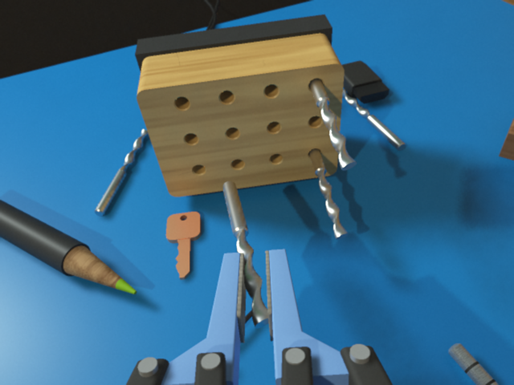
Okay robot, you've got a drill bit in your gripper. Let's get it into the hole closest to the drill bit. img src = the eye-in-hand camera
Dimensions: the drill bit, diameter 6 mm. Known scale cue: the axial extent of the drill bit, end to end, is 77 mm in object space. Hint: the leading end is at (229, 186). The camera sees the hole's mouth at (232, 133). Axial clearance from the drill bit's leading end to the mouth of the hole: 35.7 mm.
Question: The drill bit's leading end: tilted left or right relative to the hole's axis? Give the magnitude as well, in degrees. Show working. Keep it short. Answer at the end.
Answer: Leading end at (229, 186)
50 mm back along its center line: (248, 261)
If it were straight, that would be at (238, 281)
The difference has a component of 12.1 px right
At about 2.83 px/mm, that's 12.1 / 2.83 = 4.3 mm
Its back end leans asin(4.3 / 50) = 5° that way, so its leading end points left
Final answer: 5° left
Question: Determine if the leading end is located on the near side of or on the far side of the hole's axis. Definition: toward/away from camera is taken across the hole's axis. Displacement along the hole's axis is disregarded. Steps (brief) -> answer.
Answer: Leading end at (229, 186), hole at (232, 133)
Gap along the axis ≈ 35.7 mm
Pushed straight in, it lands at (224, 137)
Its miss has a component of 2.9 px to the far side
Scale that way ≈ 1.59 px/mm
Offset = 2.9 / 1.59 = 1.8 mm
Final answer: Far side
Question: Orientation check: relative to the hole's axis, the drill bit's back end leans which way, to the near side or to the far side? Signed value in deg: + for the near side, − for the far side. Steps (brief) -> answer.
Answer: Leading end at (229, 186)
50 mm back along its center line: (248, 261)
If it were straight, that would be at (238, 281)
The difference has a component of 16.2 px to the near side
At about 1.6 px/mm, that's 16.2 / 1.6 = 10.1 mm
Its back end leans asin(10.1 / 50) = 12° that way, so its leading end points to the far side
Final answer: +12
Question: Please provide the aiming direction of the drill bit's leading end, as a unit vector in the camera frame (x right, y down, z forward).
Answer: [-0.19, -0.54, 0.82]
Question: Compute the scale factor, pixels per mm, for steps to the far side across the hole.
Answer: 1.6
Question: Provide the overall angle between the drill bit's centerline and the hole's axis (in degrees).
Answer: 13
